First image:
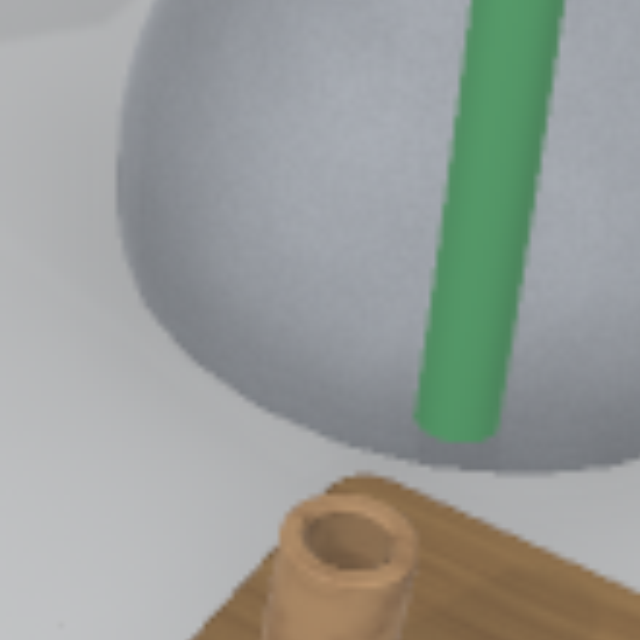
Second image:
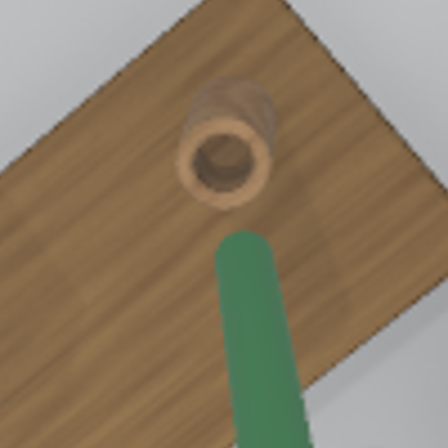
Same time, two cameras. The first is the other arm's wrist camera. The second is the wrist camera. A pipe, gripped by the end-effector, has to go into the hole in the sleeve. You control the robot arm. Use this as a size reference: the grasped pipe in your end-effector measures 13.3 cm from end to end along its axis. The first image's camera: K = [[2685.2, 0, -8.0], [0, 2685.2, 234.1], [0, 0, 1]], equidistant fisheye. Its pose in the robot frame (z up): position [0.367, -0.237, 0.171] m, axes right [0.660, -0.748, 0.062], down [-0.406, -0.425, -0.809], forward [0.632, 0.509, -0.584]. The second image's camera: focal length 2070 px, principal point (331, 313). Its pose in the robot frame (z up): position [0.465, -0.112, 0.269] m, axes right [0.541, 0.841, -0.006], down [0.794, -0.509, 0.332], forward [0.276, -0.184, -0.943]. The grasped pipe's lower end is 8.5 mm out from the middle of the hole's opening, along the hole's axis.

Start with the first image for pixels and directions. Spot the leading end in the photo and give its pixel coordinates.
(456, 418)

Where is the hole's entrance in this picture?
(350, 536)

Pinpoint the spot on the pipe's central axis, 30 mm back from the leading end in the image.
(505, 88)

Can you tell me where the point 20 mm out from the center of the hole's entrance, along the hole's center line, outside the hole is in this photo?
(388, 342)

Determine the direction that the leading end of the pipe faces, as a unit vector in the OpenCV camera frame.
[-0.04, 0.86, 0.51]

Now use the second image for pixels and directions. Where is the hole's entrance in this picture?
(223, 165)

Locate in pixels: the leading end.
(244, 259)

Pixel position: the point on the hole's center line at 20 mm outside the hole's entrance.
(213, 212)

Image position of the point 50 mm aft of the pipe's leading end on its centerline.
(270, 419)

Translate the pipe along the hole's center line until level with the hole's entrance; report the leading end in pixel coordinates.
(247, 237)

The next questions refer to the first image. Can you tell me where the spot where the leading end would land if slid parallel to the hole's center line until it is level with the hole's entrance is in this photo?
(439, 497)

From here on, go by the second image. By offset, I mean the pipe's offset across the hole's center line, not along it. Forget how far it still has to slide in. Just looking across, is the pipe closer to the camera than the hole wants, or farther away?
farther away

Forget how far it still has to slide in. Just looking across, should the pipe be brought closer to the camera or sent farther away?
closer

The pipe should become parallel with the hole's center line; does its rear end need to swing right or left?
left

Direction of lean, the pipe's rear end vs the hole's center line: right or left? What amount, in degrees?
right, 5°

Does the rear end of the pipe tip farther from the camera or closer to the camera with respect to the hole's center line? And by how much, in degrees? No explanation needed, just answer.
closer, 1°

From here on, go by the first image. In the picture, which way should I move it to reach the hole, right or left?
left

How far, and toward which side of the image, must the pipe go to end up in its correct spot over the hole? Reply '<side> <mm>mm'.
left 6.5mm
